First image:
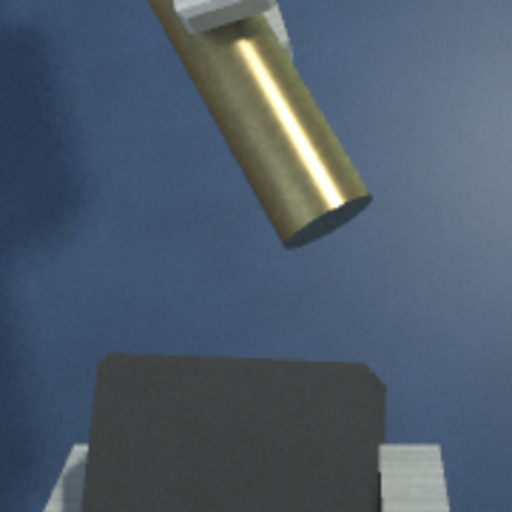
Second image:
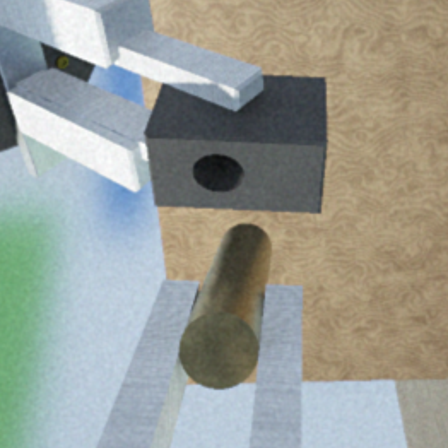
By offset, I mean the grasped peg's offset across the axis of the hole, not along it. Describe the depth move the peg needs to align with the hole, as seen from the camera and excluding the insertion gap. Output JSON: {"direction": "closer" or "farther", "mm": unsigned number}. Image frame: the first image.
{"direction": "closer", "mm": 6.9}
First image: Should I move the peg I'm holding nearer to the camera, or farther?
I should move it nearer.
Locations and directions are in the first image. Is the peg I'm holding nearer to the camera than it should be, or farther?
It's farther than it should be.
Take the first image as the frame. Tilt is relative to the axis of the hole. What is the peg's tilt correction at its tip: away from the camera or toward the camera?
The tip needs 4.3° away from the camera.
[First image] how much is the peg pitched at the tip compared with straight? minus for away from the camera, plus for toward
+4.3°
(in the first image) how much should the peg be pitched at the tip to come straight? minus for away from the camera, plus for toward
-4.3°
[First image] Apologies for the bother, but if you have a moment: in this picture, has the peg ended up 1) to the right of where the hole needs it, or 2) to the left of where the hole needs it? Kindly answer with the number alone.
1
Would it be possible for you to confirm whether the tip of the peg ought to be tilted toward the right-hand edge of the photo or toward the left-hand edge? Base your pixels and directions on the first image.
It ought to be tilted toward the left-hand edge.
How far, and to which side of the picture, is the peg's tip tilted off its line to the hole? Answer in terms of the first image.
31.9° to the right
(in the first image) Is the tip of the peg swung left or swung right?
It's swung right.
